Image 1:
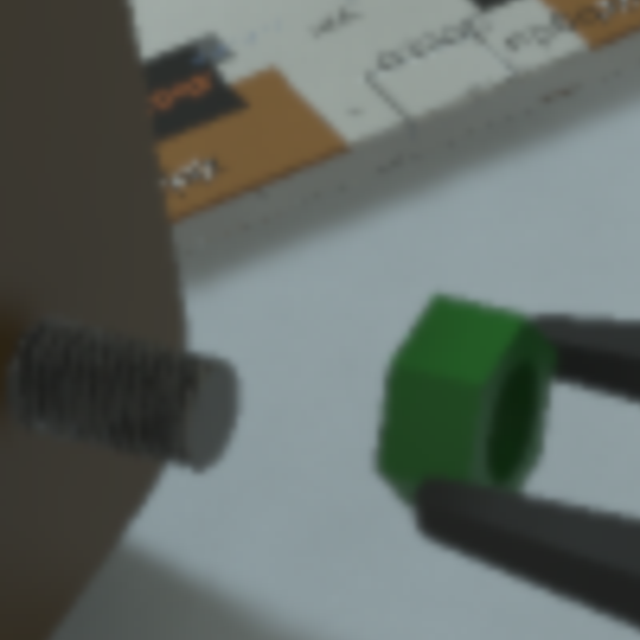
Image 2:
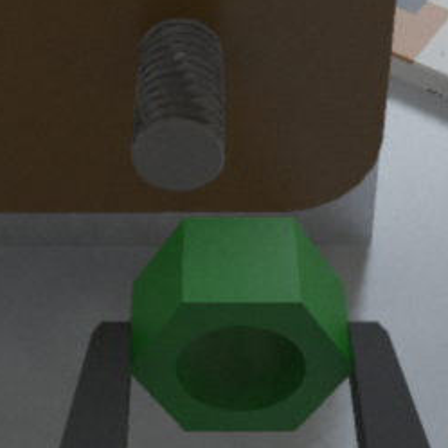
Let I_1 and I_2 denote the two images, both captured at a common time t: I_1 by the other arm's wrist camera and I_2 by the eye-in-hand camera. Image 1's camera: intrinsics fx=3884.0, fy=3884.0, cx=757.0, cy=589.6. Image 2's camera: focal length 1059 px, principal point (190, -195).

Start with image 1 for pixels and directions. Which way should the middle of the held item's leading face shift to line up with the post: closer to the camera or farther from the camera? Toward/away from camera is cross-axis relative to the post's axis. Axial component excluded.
Closer
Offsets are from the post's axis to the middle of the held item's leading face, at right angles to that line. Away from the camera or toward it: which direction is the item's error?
Away from the camera.
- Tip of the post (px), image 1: (215, 416)
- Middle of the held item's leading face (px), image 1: (418, 400)
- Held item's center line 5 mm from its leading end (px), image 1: (473, 413)
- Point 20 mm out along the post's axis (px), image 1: (434, 470)
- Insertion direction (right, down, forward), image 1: [-0.93, -0.23, 0.27]
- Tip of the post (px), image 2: (178, 158)
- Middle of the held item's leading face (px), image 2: (237, 280)
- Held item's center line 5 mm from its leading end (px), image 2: (239, 331)
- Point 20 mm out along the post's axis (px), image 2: (173, 332)
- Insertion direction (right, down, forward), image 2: [0.01, -0.45, 0.89]
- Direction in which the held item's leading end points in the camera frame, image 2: [0.01, -0.45, 0.89]
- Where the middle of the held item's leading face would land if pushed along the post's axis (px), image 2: (232, 144)
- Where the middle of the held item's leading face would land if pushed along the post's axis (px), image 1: (242, 357)
